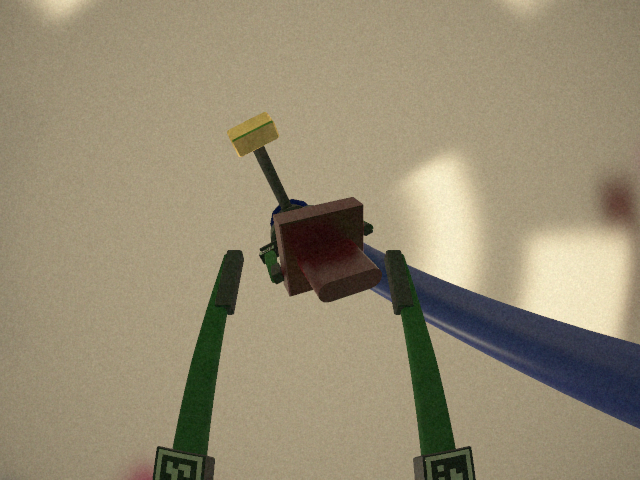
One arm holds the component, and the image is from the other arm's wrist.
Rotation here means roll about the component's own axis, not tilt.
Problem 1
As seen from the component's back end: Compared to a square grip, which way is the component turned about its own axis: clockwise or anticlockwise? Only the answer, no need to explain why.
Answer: anticlockwise
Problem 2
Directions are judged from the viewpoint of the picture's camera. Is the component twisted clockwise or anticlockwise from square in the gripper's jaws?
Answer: clockwise
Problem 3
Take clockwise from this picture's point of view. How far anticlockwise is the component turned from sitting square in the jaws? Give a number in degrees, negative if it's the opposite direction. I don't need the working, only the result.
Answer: -17.9
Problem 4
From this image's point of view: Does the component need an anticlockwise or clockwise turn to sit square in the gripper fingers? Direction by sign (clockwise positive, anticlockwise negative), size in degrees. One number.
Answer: -17.9
